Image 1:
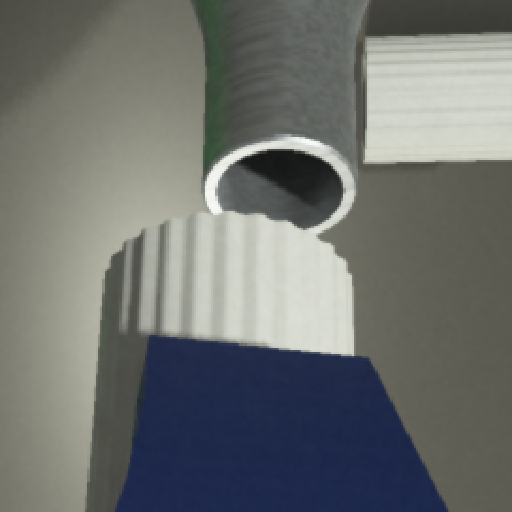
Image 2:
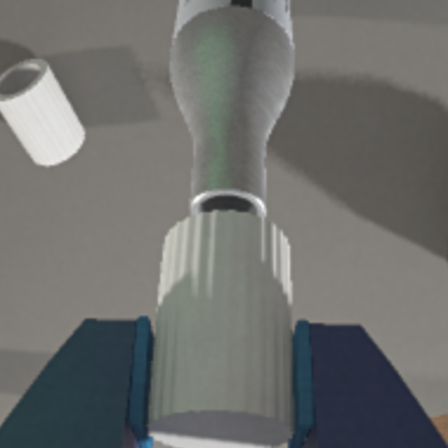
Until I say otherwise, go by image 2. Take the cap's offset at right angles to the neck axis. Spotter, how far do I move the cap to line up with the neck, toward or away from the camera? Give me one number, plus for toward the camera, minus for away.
-4.0 mm

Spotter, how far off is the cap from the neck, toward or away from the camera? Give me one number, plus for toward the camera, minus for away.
+4.0 mm
